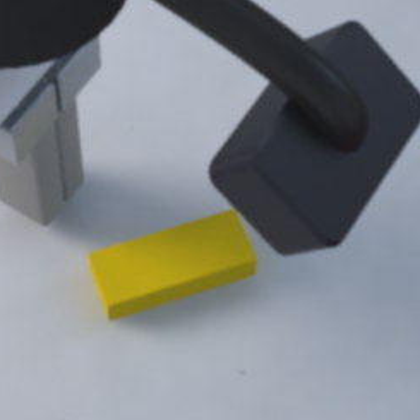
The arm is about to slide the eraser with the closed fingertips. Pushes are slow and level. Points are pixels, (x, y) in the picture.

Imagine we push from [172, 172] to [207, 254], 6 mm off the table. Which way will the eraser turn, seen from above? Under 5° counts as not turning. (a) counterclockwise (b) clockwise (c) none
b
